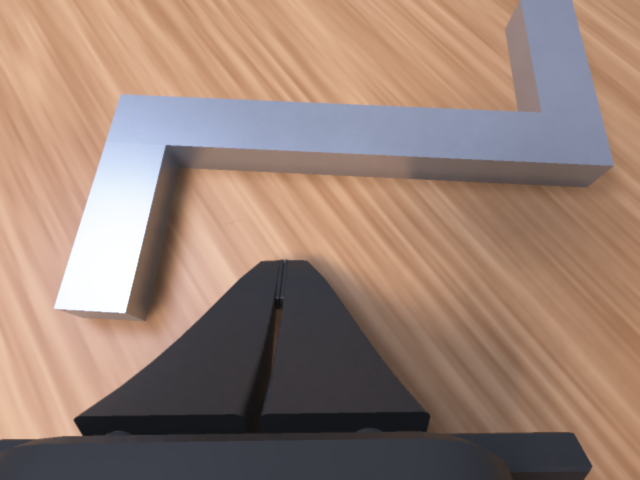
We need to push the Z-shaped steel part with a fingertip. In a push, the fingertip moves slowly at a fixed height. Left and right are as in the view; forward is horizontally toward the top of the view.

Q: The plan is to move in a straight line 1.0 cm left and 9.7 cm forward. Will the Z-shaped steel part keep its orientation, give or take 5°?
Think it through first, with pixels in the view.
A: The push goes from [284, 264] to [266, 27].
In the view, it goes mostly up.
The center of mass is at [354, 141].
The push's line passes left of the center of mass.
Pushing up, left of the center of mass, turns it clockwise.
Answer: No.

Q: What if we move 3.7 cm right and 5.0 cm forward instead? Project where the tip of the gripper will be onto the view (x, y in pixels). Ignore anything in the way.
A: [397, 126]
